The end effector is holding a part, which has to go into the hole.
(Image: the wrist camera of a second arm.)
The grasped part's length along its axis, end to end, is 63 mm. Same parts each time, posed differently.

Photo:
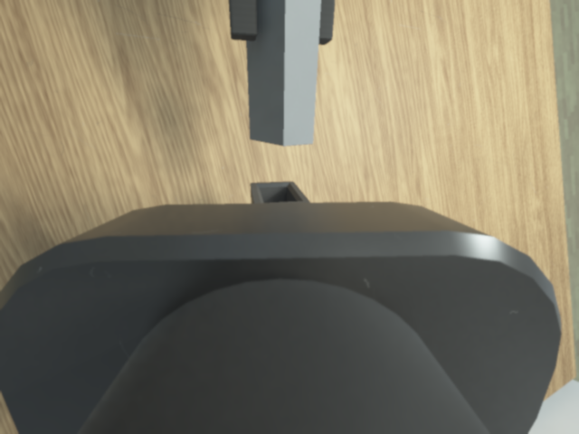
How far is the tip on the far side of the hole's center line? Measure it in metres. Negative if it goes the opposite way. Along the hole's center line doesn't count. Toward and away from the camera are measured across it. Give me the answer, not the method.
-0.006
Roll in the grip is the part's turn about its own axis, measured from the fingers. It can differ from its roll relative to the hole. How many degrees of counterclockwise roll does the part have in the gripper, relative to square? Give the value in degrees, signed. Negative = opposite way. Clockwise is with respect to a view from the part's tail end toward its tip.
25.0
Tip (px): x=279, y=141

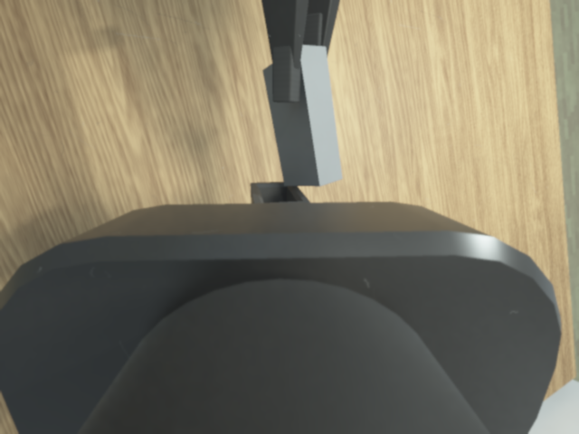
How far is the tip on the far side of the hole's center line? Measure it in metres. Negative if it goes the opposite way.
0.005
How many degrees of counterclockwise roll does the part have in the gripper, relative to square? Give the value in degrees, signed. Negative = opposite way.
-27.7
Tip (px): x=311, y=182
